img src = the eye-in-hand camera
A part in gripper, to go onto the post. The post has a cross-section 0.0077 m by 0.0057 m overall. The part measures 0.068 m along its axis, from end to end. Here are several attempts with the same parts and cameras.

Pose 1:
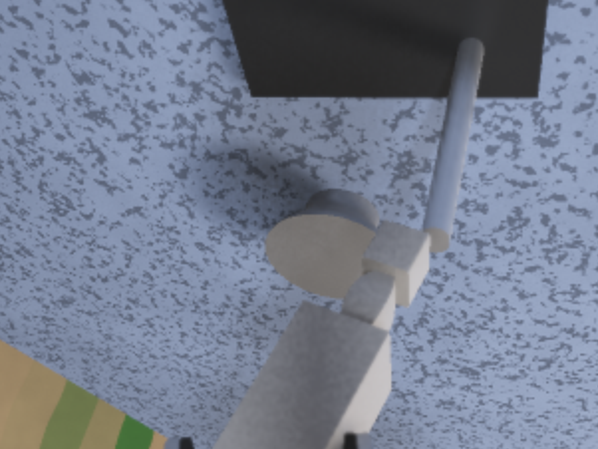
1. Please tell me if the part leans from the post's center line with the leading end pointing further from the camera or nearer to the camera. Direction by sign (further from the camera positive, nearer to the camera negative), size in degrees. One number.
-1

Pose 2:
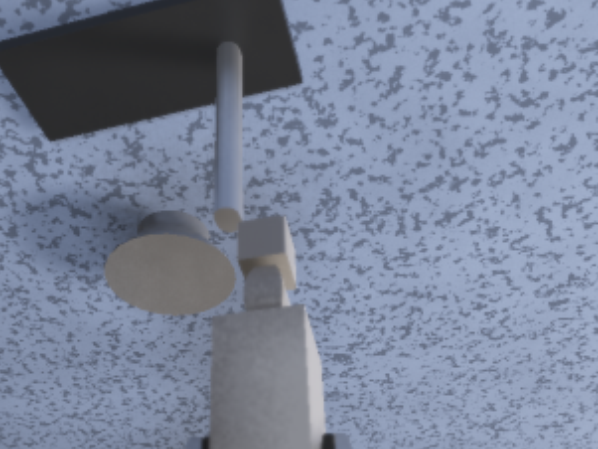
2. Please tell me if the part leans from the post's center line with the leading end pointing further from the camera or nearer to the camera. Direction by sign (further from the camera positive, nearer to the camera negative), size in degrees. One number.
0

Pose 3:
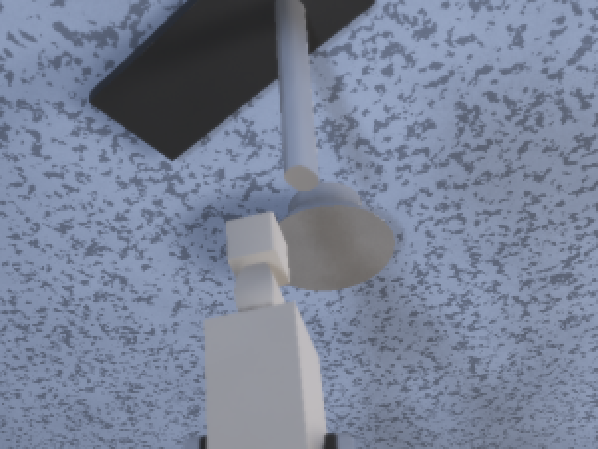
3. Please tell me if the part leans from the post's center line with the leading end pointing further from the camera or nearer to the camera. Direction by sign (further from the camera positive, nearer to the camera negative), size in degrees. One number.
-1

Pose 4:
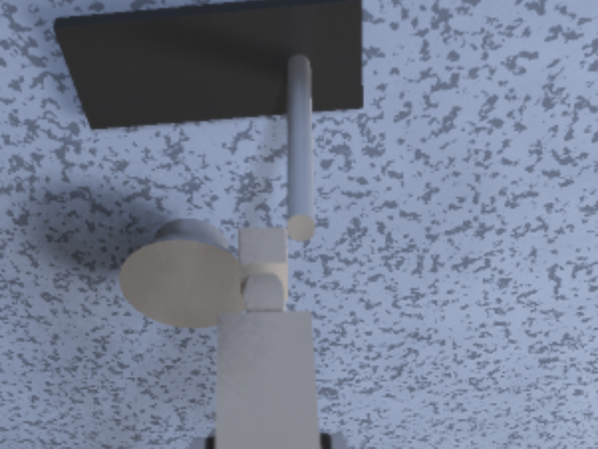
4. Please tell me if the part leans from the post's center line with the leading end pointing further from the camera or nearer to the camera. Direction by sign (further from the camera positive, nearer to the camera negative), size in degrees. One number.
0

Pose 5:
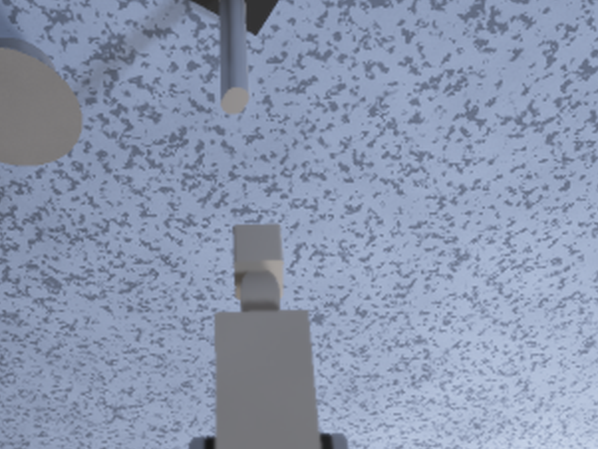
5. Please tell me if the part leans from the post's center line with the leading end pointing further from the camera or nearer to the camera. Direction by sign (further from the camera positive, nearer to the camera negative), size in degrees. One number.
0

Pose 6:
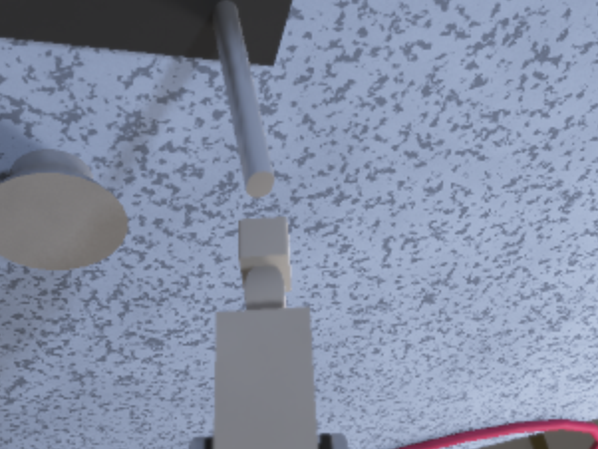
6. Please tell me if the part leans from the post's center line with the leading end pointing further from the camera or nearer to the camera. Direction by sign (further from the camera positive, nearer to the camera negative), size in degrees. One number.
+3

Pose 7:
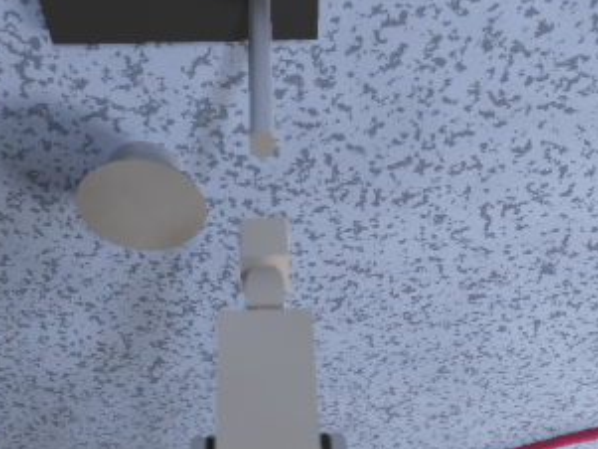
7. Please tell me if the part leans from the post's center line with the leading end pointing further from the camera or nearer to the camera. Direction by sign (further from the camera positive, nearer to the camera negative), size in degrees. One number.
0

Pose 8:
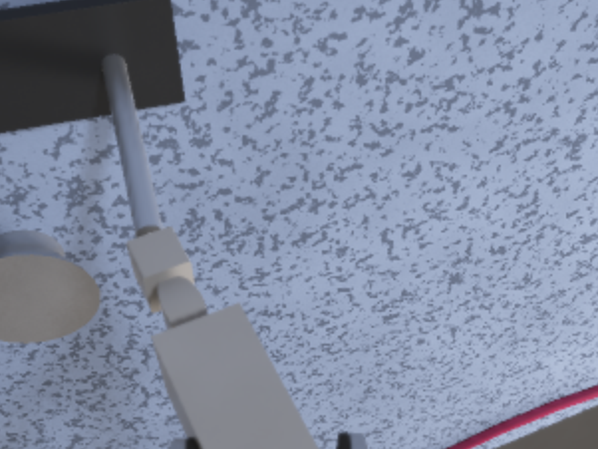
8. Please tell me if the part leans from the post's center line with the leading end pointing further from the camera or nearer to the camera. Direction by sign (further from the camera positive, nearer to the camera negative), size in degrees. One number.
-1
